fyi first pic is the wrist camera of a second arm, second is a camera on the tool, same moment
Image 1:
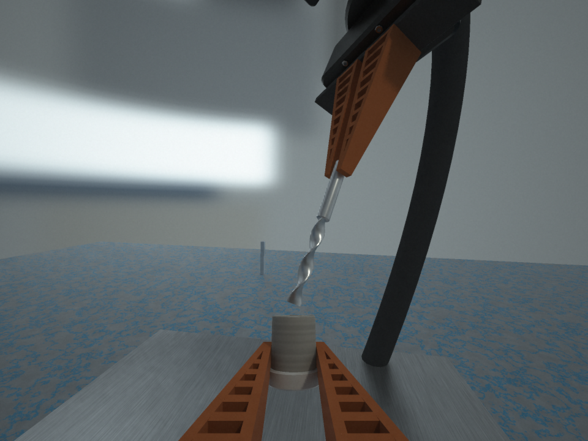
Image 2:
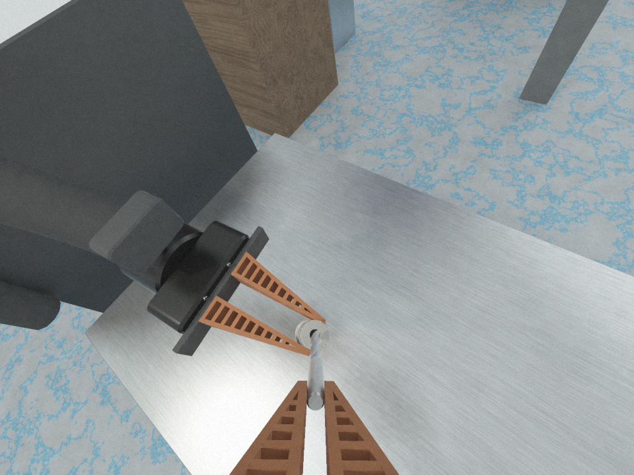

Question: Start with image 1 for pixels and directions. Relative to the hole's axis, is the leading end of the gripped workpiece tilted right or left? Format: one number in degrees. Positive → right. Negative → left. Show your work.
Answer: Leading end at [293, 304]
50 mm back along its center line: [323, 217]
If it were straight, that would be at [293, 212]
The difference has a component of 29.5 px right
At about 1.73 px/mm, that's 29.5 / 1.73 = 17.1 mm
Its rear end leans asin(17.1 / 50) = 20° that way, so its leading end points left
Answer: -20
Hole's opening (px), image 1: [293, 315]
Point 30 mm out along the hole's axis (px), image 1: [293, 256]
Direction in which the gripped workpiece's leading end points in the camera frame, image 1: [-0.34, 0.89, -0.30]
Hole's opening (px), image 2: [315, 334]
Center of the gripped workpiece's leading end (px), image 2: [316, 334]
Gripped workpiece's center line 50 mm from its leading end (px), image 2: [316, 363]
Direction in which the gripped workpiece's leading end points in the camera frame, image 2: [0.00, 0.04, 1.00]
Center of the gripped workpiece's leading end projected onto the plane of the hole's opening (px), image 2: [315, 334]
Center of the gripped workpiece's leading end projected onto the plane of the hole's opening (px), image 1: [293, 315]
